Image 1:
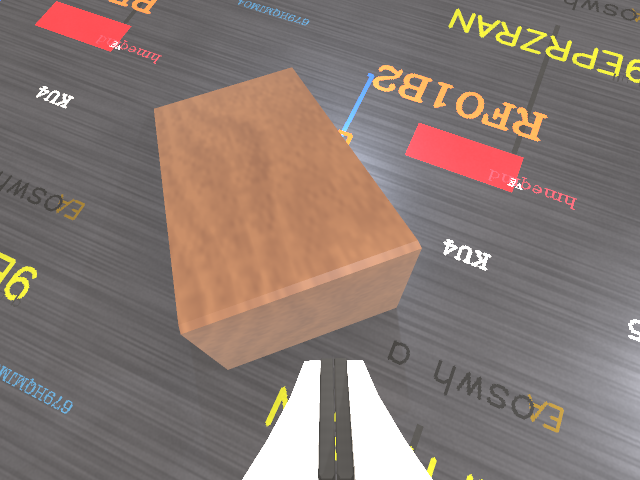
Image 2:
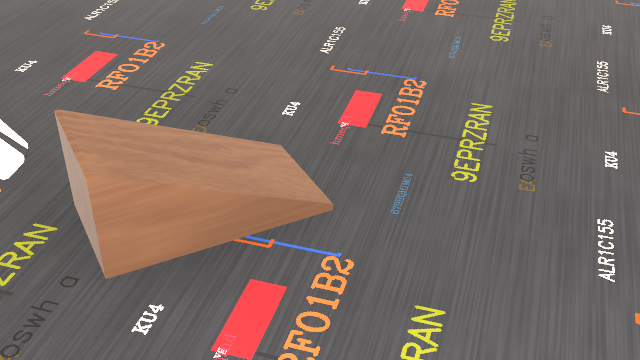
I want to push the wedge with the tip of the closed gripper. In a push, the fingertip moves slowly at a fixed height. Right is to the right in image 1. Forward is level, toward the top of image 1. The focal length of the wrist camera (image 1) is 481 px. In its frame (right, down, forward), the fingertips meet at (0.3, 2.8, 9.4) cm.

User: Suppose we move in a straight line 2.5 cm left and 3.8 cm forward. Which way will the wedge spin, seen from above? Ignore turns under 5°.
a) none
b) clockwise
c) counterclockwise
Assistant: b

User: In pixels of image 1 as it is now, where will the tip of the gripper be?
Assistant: (222, 208)
